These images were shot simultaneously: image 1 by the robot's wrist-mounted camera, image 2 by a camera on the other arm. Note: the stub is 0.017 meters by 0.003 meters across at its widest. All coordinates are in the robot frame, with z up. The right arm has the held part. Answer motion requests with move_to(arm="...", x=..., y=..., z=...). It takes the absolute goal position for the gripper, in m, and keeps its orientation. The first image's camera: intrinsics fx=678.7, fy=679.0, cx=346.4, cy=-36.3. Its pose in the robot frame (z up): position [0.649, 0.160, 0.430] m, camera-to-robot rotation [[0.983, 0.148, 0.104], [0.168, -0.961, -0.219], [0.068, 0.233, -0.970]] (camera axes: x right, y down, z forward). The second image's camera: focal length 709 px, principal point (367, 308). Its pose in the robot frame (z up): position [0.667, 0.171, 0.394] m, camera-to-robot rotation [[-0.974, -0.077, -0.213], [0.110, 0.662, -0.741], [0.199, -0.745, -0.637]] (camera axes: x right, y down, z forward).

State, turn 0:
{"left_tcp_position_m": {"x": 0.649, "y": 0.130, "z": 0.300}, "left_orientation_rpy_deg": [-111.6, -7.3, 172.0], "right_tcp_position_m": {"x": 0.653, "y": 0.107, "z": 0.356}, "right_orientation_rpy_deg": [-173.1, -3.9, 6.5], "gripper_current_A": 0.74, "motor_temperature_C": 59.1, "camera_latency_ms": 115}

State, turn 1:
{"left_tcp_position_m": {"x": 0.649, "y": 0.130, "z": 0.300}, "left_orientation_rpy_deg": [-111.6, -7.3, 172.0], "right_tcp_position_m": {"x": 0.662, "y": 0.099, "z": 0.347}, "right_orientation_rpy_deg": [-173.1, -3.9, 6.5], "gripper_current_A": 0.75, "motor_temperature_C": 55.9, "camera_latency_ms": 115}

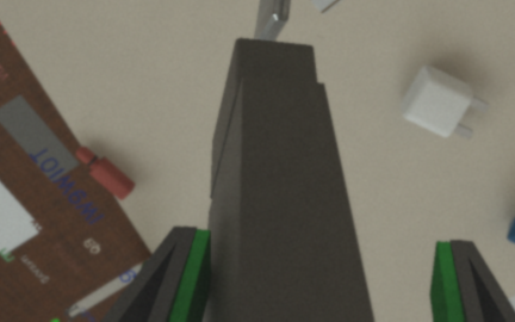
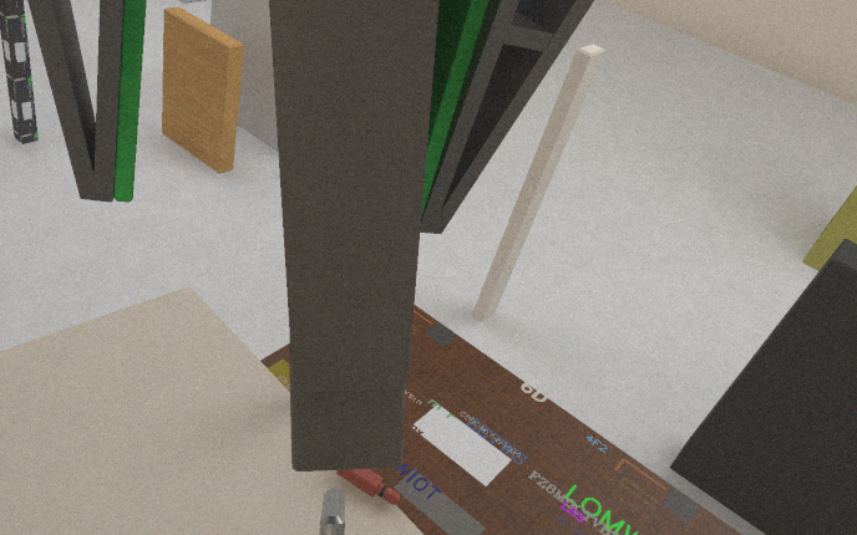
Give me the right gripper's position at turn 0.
{"x": 0.653, "y": 0.107, "z": 0.356}

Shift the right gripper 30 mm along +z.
move_to(arm="right", x=0.662, y=0.099, z=0.377)

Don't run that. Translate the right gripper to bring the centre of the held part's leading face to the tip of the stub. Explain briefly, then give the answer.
Now at {"x": 0.662, "y": 0.099, "z": 0.347}
Move by {"x": 0.000, "y": 0.007, "z": -0.008}
x: 0.662 + 0.000 = 0.662
y: 0.099 + 0.007 = 0.106
z: 0.347 - 0.008 = 0.339
So: move_to(arm="right", x=0.662, y=0.106, z=0.339)
